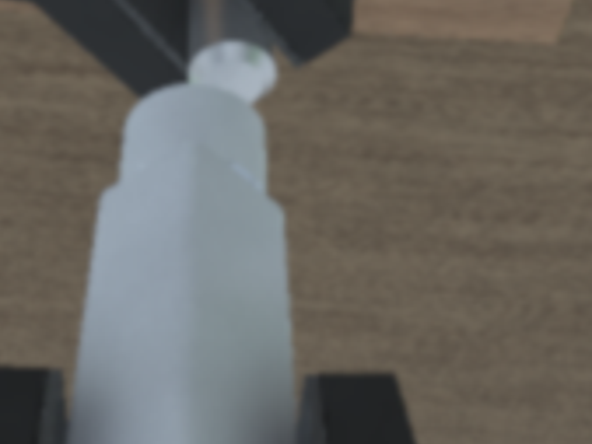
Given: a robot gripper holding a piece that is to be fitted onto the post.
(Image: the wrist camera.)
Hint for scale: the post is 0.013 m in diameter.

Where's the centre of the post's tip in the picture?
[232, 84]
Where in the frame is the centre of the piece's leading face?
[194, 136]
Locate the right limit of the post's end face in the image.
[263, 84]
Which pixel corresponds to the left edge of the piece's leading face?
[125, 136]
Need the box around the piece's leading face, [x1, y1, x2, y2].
[125, 82, 264, 184]
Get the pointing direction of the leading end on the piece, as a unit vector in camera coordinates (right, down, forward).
[0.04, -0.80, 0.60]
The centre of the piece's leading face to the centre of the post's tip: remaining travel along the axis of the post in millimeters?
11.2 mm
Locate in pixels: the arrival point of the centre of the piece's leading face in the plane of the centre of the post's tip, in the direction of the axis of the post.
[195, 81]
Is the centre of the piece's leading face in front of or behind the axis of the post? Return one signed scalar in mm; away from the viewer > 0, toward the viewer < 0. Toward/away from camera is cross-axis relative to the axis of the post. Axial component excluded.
-0.7
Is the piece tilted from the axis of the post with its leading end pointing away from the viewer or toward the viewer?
away
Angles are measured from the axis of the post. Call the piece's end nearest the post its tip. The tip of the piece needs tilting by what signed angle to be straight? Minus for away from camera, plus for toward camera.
+2°
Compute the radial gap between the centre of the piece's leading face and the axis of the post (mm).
5.5 mm
